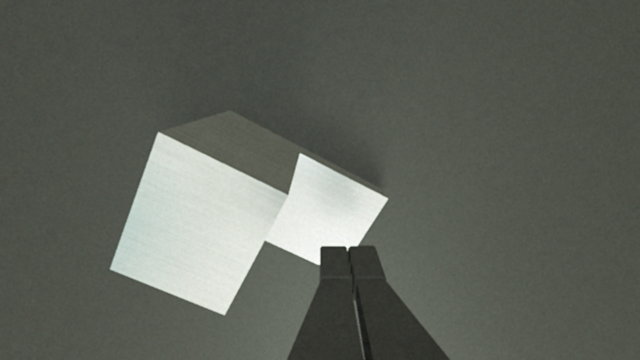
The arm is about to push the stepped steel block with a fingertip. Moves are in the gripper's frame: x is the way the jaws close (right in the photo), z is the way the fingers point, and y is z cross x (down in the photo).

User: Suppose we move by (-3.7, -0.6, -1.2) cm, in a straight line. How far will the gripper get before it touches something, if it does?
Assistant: About 2.3 cm
